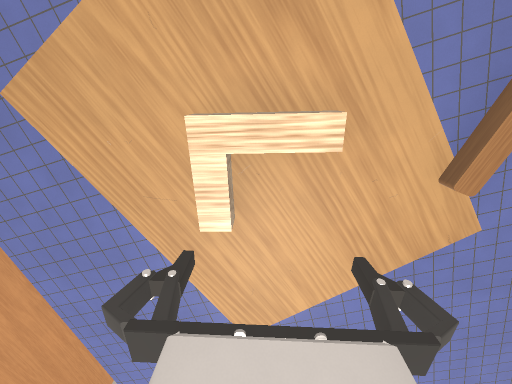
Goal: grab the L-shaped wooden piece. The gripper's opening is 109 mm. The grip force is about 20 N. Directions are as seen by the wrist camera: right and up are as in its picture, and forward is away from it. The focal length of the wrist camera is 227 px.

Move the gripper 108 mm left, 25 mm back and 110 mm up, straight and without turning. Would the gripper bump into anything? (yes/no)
no

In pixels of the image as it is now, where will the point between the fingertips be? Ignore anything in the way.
(90, 84)

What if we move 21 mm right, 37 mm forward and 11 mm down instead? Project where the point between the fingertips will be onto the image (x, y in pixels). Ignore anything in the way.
(294, 261)

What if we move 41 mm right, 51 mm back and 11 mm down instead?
(370, 317)

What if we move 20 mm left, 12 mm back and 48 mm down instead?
(242, 341)

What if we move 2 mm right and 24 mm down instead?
(276, 295)
